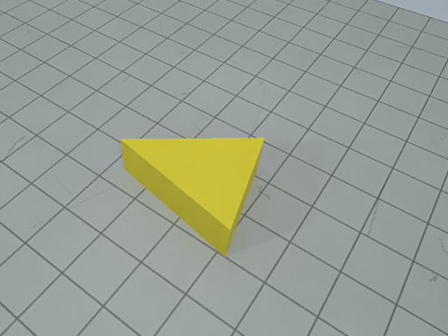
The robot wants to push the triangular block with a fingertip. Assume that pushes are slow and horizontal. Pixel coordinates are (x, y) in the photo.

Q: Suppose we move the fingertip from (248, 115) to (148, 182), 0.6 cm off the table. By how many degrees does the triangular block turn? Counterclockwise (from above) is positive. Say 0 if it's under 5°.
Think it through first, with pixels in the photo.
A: In the photo, it goes mostly left.
The center of mass is at (202, 180). Projected to the push's height, it's at (202, 186).
The push's line passes above the center of mass.
Pushing left, above the center of mass, turns it counterclockwise.
Answer: 28
